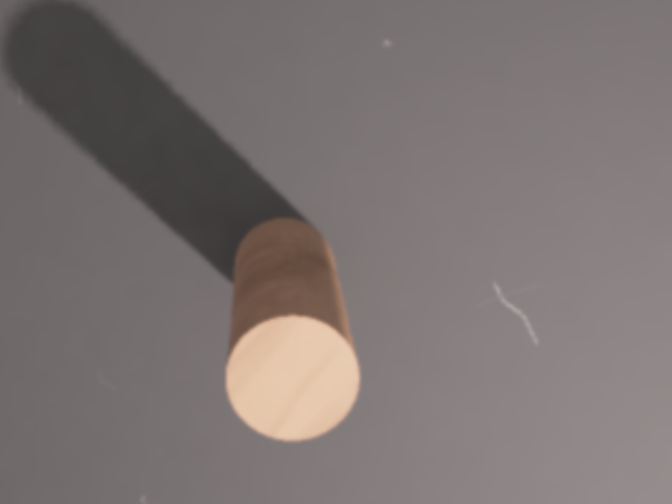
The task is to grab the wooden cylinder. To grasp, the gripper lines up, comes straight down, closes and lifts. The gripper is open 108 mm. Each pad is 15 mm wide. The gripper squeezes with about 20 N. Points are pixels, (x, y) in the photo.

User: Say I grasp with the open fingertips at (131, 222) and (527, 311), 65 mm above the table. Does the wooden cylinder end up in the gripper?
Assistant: No
